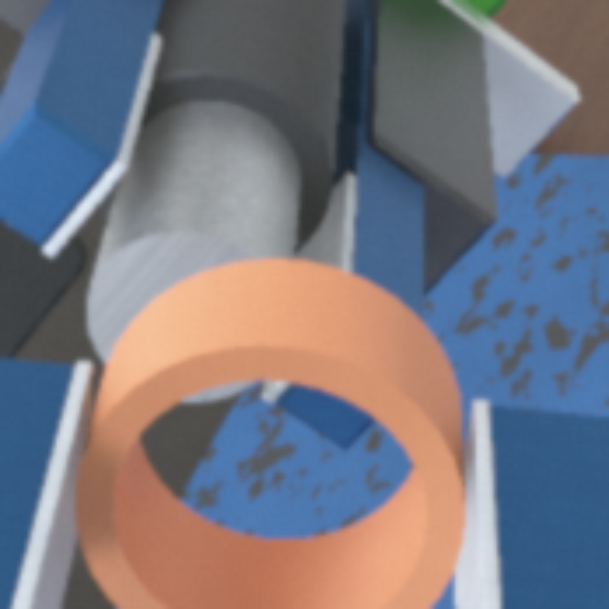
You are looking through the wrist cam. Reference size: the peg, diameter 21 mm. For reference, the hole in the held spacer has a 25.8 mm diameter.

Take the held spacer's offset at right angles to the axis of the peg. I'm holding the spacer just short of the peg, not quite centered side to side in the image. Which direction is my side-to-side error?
Rightward.
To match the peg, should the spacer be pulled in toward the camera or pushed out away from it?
Pushed out
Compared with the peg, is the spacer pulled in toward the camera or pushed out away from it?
Pulled in
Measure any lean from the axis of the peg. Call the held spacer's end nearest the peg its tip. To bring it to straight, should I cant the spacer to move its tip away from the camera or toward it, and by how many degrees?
Tip toward the camera, 3°
